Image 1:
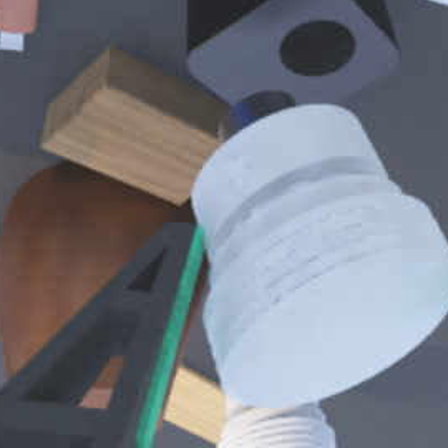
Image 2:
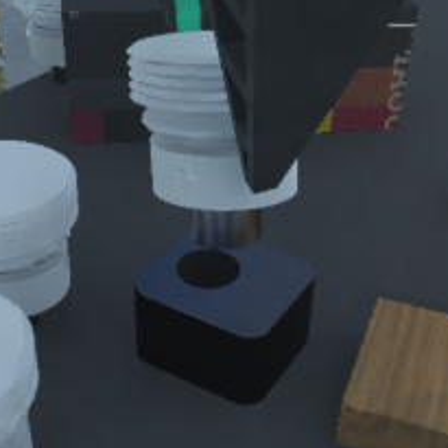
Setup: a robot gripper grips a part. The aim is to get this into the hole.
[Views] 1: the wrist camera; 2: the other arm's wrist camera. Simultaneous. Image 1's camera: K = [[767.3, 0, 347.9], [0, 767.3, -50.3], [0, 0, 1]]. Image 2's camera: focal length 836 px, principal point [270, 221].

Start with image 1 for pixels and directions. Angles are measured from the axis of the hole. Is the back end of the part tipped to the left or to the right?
right
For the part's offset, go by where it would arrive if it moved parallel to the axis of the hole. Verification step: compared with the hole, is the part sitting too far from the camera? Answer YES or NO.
NO
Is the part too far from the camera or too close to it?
Too close to the camera, by 2.6 mm.
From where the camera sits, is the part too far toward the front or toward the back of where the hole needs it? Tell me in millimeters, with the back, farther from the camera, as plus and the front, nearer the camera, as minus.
-2.6 mm
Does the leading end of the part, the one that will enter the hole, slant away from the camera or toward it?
toward
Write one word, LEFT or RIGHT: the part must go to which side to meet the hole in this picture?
RIGHT
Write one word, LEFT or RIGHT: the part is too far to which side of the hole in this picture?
LEFT
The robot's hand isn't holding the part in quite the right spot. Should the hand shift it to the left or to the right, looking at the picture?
It should shift it to the right.
